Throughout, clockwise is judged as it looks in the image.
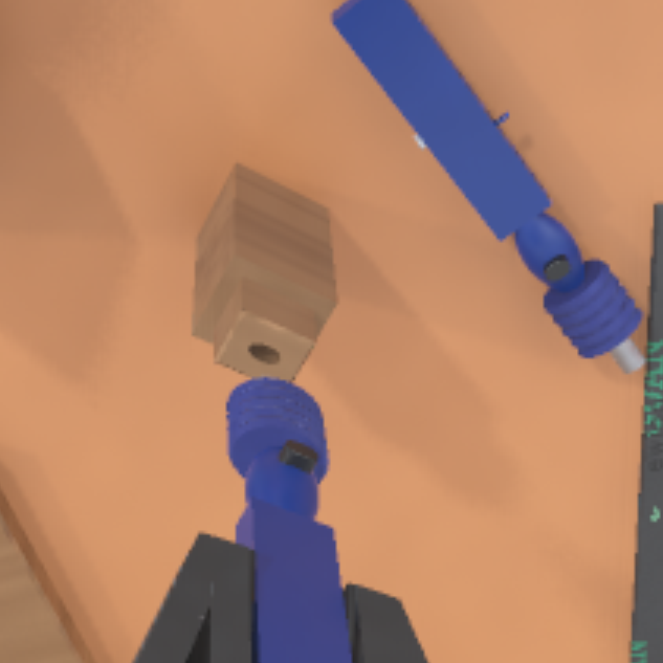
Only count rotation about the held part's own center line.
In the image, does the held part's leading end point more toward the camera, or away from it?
away
